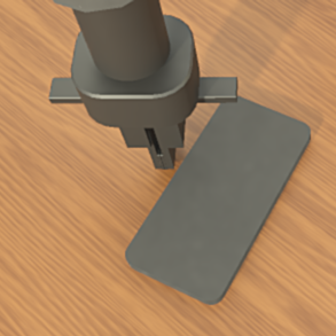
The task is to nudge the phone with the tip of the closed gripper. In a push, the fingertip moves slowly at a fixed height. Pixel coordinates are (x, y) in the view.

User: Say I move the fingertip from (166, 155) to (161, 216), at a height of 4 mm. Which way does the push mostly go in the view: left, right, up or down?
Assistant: down

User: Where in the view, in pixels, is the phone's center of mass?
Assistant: (223, 192)

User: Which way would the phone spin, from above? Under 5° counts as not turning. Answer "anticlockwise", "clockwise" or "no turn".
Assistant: anticlockwise
